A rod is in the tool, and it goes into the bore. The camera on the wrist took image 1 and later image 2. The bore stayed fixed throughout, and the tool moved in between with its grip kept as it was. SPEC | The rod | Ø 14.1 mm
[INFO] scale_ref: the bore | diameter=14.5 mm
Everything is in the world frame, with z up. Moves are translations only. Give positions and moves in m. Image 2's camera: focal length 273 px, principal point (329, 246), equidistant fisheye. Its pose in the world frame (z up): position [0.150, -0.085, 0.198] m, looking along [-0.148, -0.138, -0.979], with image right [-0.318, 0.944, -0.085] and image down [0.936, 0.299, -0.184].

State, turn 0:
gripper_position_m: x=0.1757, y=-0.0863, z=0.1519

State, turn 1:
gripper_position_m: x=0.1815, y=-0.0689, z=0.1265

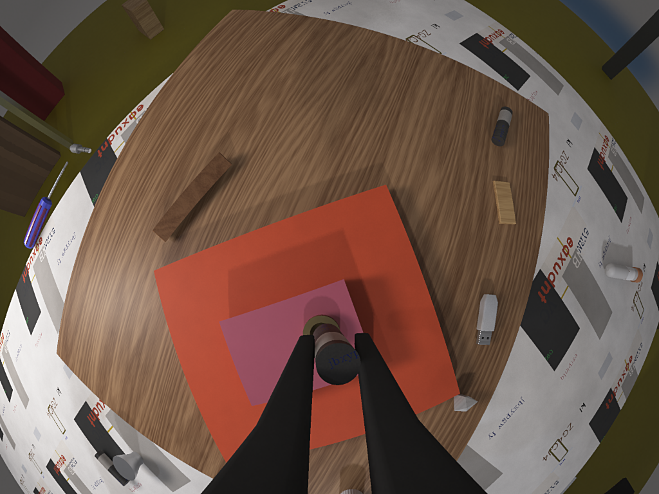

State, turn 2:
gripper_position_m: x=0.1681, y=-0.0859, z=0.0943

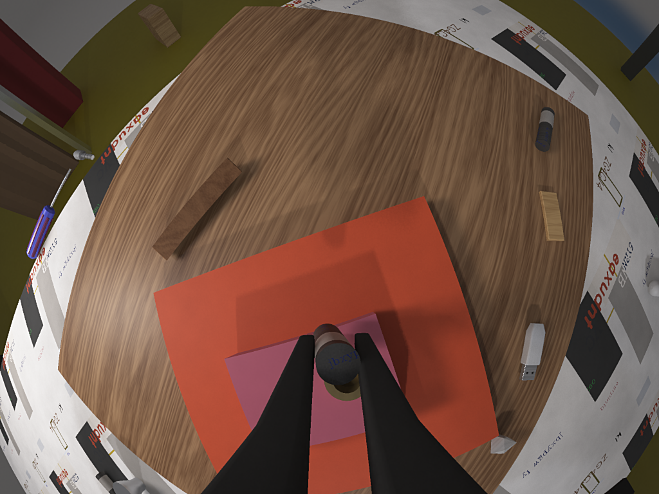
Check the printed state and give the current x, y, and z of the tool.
x=0.1681, y=-0.0859, z=0.0943
